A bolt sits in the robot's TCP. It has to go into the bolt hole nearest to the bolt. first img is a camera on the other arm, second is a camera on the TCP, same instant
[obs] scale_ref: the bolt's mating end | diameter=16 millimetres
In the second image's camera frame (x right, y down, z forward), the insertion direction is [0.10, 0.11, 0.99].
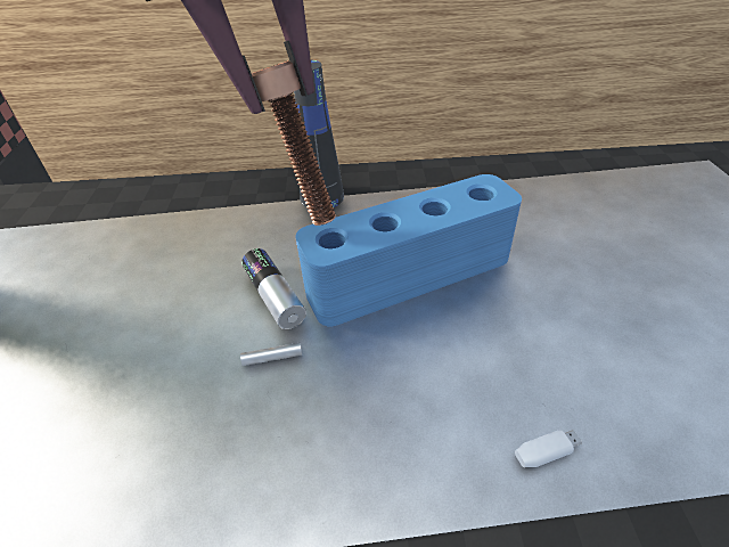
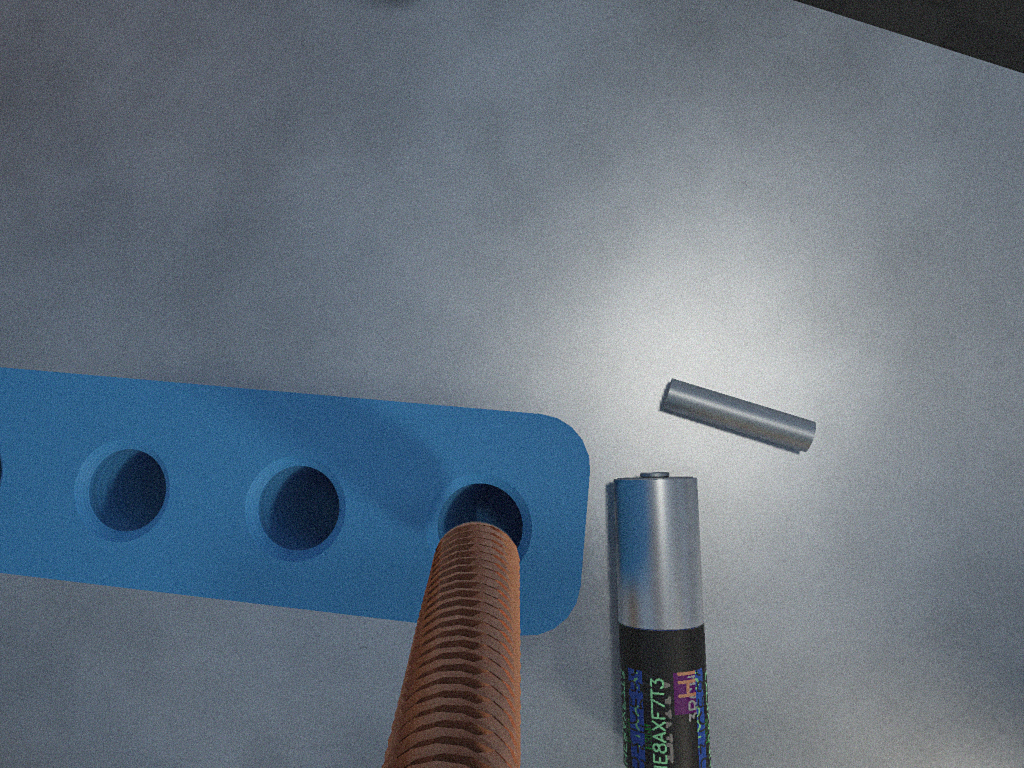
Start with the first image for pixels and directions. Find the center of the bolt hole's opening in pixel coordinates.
(331, 238)

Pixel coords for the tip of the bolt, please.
(324, 220)

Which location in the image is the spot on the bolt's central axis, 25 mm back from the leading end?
(311, 183)

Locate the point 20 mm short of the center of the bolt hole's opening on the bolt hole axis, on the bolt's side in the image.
(328, 212)

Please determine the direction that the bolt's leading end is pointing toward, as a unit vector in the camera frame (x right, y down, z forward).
[0.28, 0.85, 0.45]

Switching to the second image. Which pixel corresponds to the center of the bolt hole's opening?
(478, 527)

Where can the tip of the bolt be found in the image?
(476, 559)

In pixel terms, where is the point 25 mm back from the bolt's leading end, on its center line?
(467, 636)

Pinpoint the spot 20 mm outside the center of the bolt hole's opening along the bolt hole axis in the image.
(461, 536)

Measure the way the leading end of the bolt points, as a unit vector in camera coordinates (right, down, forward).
[0.01, -0.23, 0.97]

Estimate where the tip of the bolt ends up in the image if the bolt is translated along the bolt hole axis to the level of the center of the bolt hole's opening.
(485, 552)

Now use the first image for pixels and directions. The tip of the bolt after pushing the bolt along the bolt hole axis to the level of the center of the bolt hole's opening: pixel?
(326, 234)

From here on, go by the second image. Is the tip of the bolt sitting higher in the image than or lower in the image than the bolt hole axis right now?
Lower

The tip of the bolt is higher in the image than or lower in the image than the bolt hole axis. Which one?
Lower

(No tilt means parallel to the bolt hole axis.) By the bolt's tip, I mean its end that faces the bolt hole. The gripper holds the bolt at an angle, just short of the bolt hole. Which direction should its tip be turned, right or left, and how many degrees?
Right, 5 degrees

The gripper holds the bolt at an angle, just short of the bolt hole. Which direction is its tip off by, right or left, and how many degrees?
Left, 5 degrees

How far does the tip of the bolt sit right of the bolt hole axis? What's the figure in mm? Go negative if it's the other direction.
1.5

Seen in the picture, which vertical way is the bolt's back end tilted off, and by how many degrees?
Down, 20°

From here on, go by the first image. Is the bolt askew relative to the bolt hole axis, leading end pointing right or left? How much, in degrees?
12° right

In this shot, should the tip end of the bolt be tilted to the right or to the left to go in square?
It should be tilted to the left.
